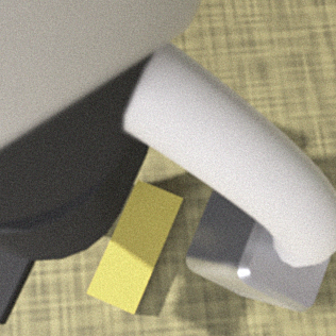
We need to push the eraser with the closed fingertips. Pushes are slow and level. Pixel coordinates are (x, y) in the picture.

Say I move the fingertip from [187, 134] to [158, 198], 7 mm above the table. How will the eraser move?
It slides along with almost no turn.
